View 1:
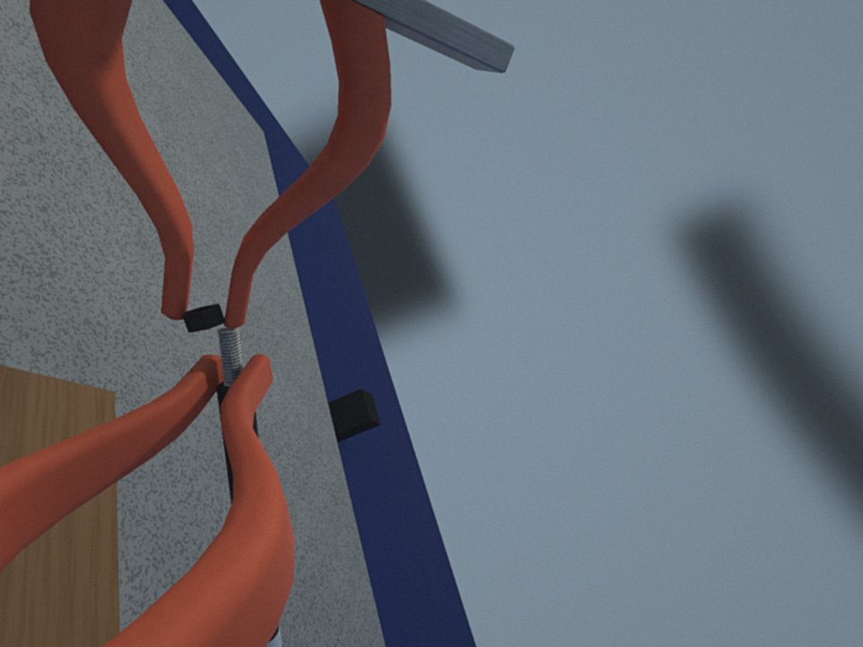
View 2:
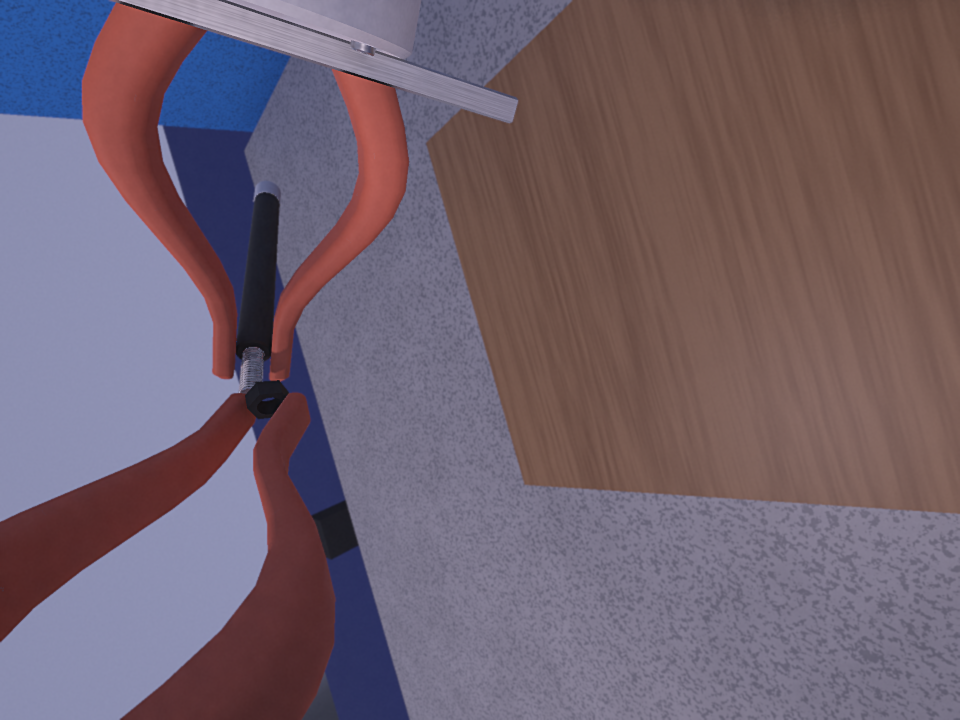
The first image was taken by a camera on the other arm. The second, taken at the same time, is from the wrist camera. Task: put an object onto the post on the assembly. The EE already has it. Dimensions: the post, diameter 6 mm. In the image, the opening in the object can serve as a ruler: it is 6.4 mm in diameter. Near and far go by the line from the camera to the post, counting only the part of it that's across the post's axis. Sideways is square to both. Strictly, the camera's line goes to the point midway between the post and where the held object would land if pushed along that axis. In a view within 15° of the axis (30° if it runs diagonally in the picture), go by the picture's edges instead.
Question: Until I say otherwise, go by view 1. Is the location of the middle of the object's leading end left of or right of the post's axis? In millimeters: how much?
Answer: 5.3 mm left

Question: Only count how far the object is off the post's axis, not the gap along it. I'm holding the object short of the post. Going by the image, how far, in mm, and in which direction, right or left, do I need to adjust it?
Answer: 5.3 mm, right

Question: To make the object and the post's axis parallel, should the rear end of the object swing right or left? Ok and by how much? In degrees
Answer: 10.6° right

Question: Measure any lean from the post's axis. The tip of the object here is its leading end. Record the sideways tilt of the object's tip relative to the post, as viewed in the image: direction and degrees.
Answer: Right, 10.6°
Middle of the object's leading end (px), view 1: x=207, y=326
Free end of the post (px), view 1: x=228, y=329
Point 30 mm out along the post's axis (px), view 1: x=215, y=222
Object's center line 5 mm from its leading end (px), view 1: x=201, y=309
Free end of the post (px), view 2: x=249, y=395
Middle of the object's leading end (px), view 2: x=267, y=392
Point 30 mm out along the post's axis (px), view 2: x=241, y=491
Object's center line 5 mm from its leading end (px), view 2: x=269, y=405
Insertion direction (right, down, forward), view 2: [-0.25, -0.71, 0.66]
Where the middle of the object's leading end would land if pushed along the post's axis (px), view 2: x=267, y=388
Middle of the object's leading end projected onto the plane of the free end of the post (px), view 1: x=207, y=331
